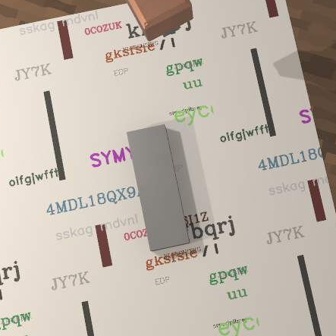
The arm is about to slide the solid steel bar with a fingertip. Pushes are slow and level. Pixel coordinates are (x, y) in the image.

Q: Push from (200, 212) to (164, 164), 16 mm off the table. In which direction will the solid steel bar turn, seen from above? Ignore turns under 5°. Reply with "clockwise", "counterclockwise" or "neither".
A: counterclockwise
